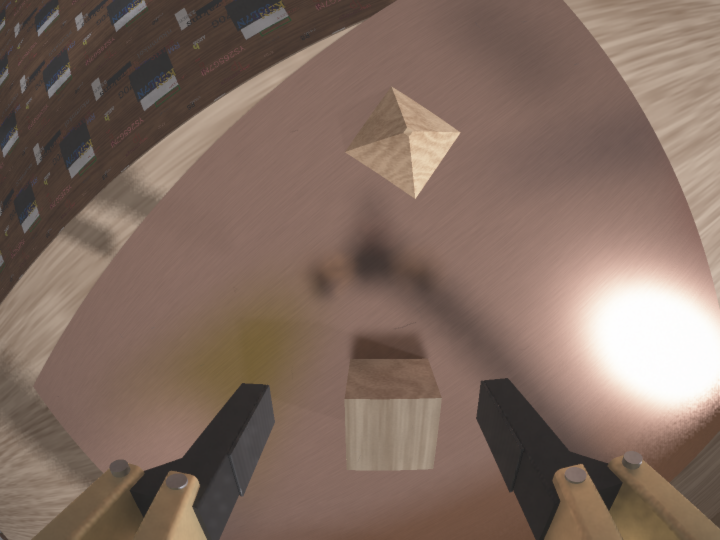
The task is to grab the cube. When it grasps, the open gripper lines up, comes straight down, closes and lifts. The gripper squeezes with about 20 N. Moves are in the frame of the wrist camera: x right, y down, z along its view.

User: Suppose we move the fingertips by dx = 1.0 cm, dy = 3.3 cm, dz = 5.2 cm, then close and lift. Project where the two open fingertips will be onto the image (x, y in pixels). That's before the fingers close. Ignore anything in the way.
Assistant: (322, 428) and (457, 424)

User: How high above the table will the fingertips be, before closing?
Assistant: 3.3 cm

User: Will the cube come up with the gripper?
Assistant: Yes
